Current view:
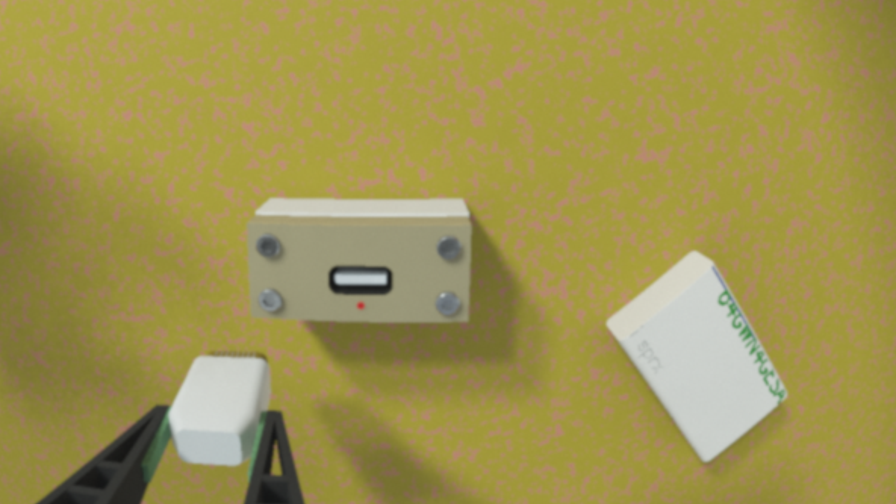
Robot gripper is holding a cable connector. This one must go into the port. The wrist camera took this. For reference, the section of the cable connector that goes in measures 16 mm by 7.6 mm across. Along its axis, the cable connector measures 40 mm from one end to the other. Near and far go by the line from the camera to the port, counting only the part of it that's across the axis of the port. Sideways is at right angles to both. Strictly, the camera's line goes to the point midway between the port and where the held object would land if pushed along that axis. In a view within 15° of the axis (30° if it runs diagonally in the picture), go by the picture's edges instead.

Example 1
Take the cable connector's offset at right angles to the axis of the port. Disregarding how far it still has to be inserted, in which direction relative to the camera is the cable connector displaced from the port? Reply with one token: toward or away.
away

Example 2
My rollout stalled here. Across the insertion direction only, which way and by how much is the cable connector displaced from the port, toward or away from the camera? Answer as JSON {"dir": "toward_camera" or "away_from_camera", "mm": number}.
{"dir": "away_from_camera", "mm": 33}

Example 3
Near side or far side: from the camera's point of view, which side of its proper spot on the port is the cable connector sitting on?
Far side

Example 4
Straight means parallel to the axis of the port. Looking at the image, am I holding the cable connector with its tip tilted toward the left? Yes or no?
Yes

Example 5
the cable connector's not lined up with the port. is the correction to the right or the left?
to the right
